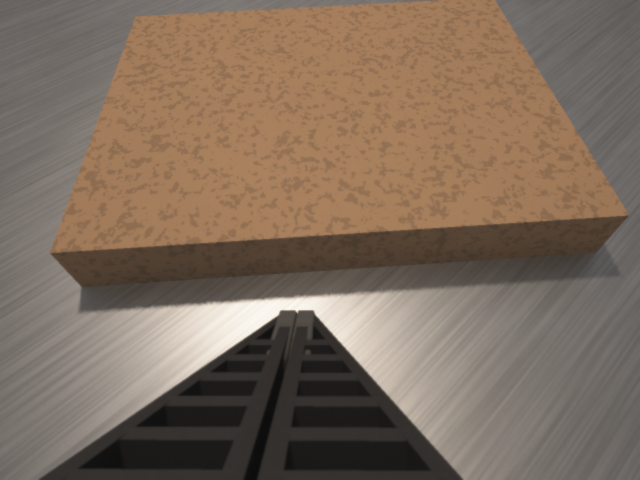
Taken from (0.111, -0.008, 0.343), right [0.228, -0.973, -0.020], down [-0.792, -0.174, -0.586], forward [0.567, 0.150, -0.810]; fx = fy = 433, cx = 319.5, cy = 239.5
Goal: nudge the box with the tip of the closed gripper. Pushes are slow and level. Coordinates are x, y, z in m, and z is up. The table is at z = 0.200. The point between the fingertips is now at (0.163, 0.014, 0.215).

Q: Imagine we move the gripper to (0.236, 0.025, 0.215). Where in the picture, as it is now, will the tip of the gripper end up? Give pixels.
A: (317, 167)

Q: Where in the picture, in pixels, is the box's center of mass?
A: (326, 114)

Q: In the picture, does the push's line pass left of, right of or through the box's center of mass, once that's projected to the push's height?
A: Through it

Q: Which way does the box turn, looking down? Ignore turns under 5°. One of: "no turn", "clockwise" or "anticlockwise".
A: no turn
